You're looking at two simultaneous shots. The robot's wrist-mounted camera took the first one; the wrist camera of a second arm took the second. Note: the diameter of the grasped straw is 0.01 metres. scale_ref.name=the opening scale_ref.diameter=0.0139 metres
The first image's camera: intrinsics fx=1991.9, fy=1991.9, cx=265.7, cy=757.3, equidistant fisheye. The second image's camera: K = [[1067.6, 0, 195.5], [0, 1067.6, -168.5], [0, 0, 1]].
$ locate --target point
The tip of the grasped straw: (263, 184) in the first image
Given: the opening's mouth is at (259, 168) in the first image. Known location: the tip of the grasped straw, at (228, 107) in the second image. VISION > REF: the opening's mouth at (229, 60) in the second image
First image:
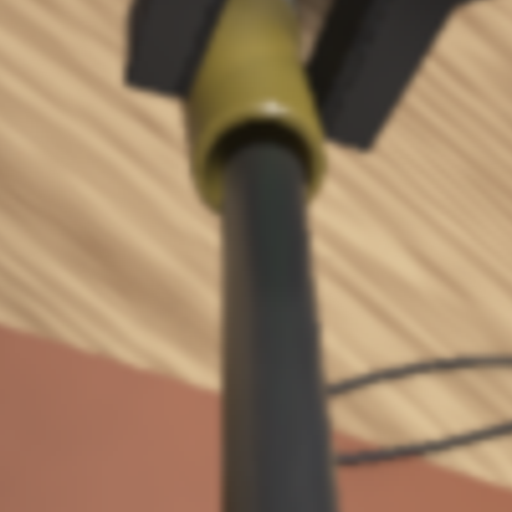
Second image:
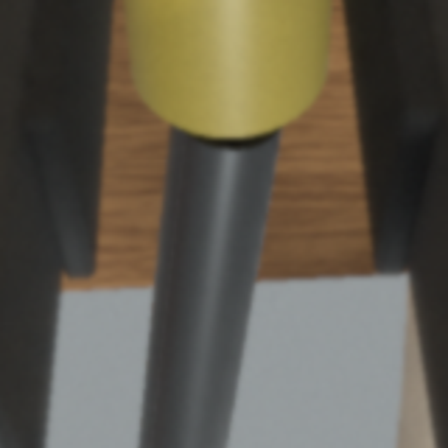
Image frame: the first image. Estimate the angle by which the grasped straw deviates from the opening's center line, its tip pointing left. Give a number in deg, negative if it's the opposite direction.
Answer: -3.2

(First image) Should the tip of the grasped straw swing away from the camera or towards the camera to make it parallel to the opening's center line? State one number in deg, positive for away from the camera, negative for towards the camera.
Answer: -7.8

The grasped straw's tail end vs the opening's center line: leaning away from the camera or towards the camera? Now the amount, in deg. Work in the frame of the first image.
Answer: 7.8° towards
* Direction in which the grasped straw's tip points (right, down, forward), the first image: [-0.02, -0.58, 0.81]

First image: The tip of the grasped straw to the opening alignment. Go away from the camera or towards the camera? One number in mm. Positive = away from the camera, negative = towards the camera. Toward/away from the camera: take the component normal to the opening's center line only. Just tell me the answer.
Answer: 0.5
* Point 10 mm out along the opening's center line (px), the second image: (231, 135)
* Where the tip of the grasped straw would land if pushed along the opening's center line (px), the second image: (226, 63)
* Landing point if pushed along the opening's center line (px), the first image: (259, 164)
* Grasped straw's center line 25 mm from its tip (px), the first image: (267, 259)
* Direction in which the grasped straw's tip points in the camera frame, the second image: [0.08, -0.86, -0.51]
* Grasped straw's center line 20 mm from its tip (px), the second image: (208, 256)

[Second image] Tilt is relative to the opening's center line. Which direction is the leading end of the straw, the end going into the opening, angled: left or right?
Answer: right

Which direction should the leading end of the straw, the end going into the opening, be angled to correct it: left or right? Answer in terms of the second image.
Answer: left
